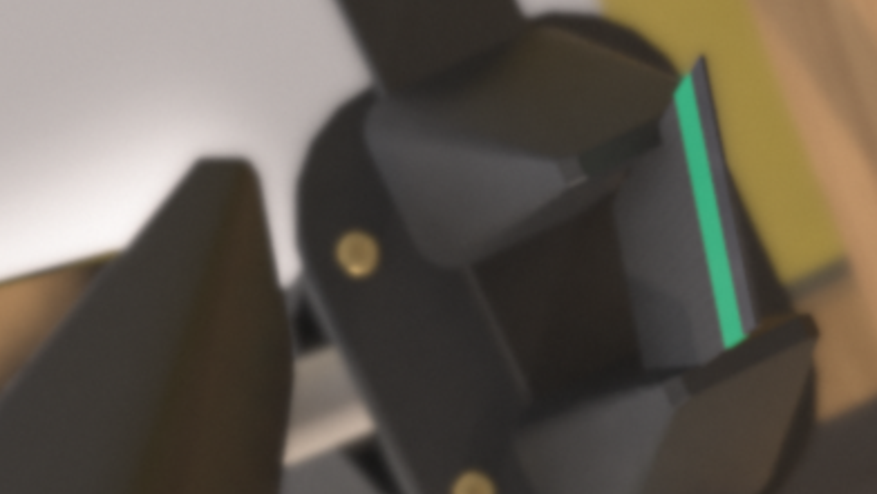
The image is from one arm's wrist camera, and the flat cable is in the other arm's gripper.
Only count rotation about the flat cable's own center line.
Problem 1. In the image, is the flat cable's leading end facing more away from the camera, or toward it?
Toward
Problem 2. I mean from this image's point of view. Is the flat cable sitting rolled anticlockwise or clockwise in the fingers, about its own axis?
Clockwise
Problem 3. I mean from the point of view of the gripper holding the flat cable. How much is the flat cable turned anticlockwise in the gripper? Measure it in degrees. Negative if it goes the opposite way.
16
